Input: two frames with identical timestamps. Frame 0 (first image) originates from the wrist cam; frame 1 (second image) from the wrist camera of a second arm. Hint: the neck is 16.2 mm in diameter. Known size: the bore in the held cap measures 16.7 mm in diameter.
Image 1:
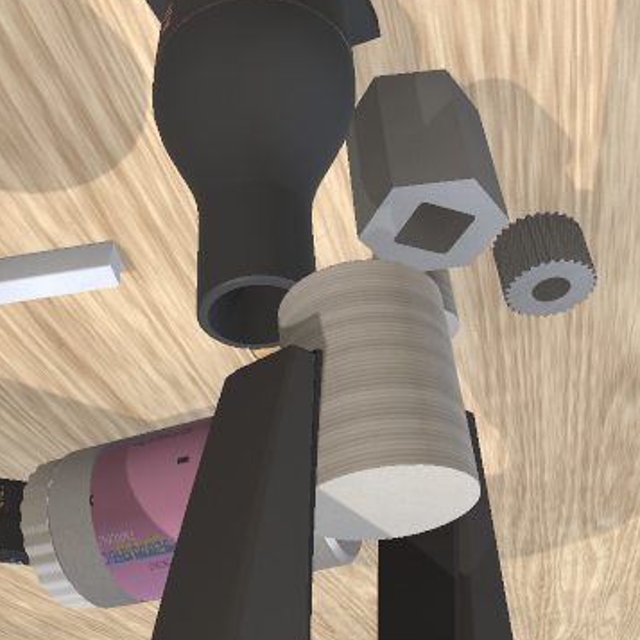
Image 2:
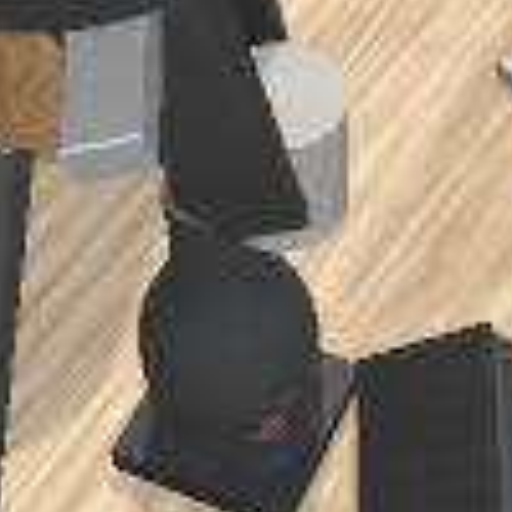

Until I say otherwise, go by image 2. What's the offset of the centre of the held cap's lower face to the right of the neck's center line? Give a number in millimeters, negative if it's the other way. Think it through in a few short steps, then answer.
Leading end at [284, 201], neck at [209, 186]
Gap along the axis ≈ 3.9 mm
Pushed straight on, it lands at [285, 215]
Its miss has a component of 72.5 px to the right
Scale that way ≈ 6.18 px/mm
Offset = 72.5 / 6.18 = 11.7 mm
Answer: +11.7
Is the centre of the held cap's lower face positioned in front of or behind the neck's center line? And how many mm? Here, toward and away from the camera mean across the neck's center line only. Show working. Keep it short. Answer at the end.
Image 2: leading end at [284, 201], neck at [209, 186]
Image 1: leading end at [360, 310], neck at [258, 316]
Let g be the gap along the axis, d the offset away from image 2's camera, and s the offset to the right in image 2
s ≈ 11.7 mm
In image 2 it looks -3.8 mm out along the axis: 0.61 g + 0.8 d - 0.03 s = -3.8
In image 1 it looks -0.1 mm out along the axis: 0.81 g - 0.33 d - 0.48 s = -0.1
Solving: g = 3.9 mm, d = -7.3 mm
Answer: 7.3 mm in front
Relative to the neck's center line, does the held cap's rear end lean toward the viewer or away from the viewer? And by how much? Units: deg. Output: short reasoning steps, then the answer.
If it were straight, the held cap would be seen about 36° from end-on
It's seen about 37° from end-on
Its rear end leans 37 - 36 = 1° away from the viewer, so its leading end points toward the viewer
Answer: 1 degree away
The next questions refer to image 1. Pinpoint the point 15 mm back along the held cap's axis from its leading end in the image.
[374, 416]
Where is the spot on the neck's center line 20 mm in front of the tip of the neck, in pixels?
[265, 454]
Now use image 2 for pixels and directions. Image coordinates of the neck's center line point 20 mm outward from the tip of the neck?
[199, 108]
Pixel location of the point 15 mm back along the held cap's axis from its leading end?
[281, 142]
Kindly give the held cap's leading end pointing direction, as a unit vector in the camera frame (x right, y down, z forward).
[-0.04, 0.60, 0.80]
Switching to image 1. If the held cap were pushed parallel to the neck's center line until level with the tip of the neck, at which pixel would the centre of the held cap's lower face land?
[357, 286]
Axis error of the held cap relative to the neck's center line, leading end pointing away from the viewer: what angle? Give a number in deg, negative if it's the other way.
0
